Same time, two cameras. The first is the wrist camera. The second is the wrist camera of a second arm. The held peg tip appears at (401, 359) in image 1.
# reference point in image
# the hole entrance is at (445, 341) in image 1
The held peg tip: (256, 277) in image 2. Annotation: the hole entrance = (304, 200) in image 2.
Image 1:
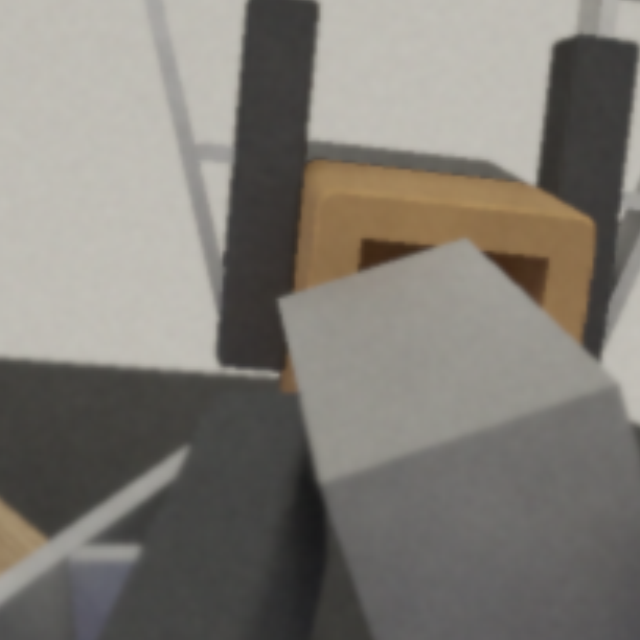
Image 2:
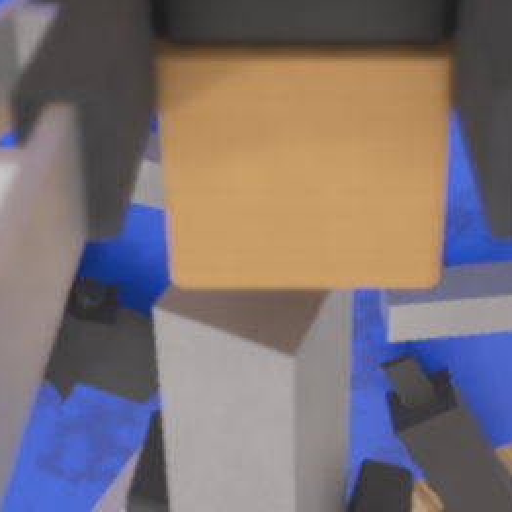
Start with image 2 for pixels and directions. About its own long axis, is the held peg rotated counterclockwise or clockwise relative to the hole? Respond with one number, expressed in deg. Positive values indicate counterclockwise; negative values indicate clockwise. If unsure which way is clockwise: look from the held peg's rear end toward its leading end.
24
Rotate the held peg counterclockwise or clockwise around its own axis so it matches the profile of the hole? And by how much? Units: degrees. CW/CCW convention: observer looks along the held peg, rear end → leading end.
Clockwise, 24 deg
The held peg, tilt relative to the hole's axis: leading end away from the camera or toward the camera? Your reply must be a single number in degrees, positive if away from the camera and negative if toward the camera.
0
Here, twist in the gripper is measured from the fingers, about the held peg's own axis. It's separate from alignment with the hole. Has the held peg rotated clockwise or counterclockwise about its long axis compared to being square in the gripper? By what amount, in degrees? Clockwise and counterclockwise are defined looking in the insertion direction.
Counterclockwise, 16 deg
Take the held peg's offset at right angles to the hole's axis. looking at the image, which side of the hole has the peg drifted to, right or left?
left
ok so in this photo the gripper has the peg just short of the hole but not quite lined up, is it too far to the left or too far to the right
too far to the left
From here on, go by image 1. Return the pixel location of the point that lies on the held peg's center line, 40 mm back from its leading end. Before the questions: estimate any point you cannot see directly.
(486, 520)
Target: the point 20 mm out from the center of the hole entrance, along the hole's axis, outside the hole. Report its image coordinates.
(484, 398)
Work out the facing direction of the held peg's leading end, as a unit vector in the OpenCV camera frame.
[-0.17, -0.25, 0.95]
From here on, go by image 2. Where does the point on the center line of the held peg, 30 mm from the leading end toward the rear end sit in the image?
(262, 479)
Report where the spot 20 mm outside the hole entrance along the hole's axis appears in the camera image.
(304, 351)
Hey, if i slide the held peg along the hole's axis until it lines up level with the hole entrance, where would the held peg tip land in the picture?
(254, 201)
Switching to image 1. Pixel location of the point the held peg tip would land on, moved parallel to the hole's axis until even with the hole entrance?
(388, 334)
